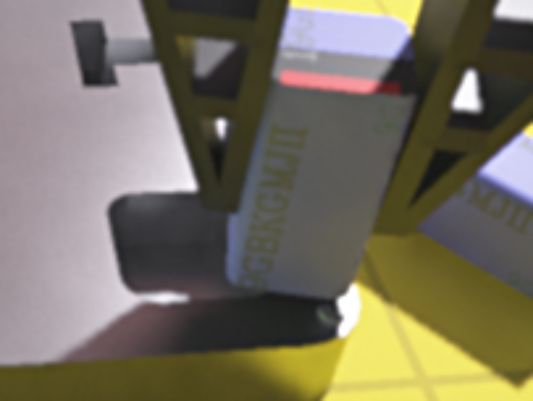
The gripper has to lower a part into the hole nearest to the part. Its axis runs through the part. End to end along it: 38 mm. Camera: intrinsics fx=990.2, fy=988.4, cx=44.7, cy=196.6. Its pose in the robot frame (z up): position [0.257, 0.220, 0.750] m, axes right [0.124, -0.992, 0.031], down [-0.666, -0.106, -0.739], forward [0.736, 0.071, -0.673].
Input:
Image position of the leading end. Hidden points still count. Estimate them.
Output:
(287, 249)

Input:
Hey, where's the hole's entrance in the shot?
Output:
(188, 241)

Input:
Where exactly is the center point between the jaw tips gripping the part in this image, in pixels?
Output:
(302, 201)

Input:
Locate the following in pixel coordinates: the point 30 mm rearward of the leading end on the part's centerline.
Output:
(328, 97)

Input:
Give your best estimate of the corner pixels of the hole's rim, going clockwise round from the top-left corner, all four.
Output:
(102, 193), (244, 187), (283, 294), (124, 302)

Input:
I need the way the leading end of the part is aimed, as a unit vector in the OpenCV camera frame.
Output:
[-0.02, 0.74, 0.68]

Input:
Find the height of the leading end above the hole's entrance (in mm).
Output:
2 mm

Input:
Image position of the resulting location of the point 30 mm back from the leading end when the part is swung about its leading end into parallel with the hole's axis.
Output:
(330, 97)

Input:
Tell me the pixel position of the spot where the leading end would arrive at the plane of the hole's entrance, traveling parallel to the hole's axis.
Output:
(285, 258)

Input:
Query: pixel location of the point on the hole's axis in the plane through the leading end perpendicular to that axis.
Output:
(189, 233)

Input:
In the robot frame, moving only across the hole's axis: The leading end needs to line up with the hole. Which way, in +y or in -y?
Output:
+y

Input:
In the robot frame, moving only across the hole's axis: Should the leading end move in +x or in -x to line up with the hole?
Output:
+x

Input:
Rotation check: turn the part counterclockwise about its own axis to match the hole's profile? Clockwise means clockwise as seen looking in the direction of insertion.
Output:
yes

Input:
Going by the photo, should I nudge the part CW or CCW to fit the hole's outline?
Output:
Nudge it 15° CCW.

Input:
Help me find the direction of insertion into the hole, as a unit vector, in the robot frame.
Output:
[0.00, 0.00, -1.00]

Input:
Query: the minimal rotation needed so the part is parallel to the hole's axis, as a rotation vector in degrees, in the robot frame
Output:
[1, 0, 0]
